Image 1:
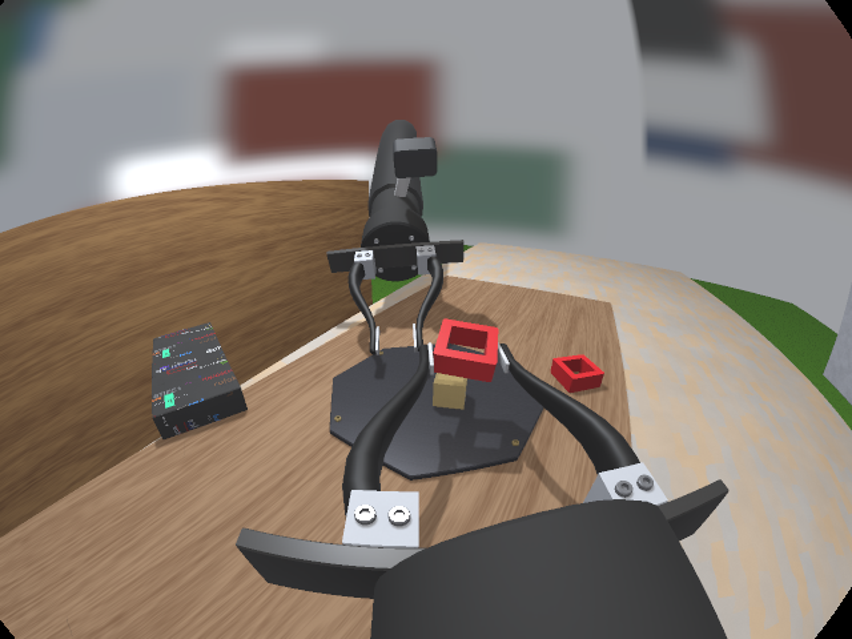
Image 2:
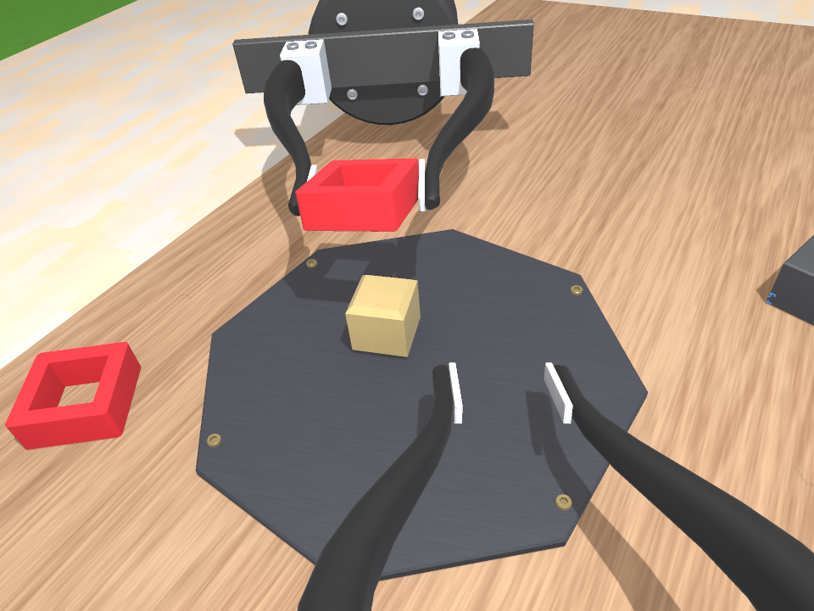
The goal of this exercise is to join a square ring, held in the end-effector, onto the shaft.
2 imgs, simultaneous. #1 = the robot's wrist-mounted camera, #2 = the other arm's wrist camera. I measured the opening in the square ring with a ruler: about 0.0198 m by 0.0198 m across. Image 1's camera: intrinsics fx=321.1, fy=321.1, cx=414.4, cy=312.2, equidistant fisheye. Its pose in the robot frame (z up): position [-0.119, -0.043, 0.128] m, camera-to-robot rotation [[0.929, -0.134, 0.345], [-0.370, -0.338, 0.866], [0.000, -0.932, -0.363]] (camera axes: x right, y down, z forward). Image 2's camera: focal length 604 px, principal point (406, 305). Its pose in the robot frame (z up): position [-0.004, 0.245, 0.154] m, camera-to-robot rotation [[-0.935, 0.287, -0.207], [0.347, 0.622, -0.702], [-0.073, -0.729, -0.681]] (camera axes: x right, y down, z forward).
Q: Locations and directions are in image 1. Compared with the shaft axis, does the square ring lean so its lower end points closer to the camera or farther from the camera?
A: farther

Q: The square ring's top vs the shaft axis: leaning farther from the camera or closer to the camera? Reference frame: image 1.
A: closer

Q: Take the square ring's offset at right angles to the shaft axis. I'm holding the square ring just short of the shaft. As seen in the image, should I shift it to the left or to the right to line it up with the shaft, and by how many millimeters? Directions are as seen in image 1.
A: To the left, 6.8 mm

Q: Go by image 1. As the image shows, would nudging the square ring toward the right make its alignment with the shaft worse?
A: Yes

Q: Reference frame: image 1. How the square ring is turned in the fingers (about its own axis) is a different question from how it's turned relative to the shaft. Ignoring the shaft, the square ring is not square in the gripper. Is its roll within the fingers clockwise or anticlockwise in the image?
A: Clockwise

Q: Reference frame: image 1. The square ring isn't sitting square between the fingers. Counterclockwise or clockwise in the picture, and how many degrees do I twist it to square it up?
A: Counterclockwise, 13°

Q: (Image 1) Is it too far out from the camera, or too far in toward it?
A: Too far in toward the camera, 15.7 mm.

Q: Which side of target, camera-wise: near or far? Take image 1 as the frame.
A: Near.
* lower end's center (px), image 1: (464, 357)
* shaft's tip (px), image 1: (451, 373)
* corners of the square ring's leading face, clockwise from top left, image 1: (441, 335), (494, 345), (491, 383), (431, 372)
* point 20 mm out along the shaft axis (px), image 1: (453, 344)
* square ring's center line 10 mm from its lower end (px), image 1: (467, 343)
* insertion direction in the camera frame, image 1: [0.00, 0.93, 0.36]
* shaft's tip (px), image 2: (381, 292)
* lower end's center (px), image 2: (364, 211)
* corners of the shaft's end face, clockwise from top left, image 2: (365, 274), (409, 279), (398, 310), (352, 305)
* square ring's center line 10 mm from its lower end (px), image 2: (360, 181)
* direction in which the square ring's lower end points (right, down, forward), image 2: [0.11, 0.86, 0.50]
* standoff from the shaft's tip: 20.1 mm
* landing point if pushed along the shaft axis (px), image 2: (371, 260)
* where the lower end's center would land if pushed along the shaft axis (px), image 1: (462, 388)
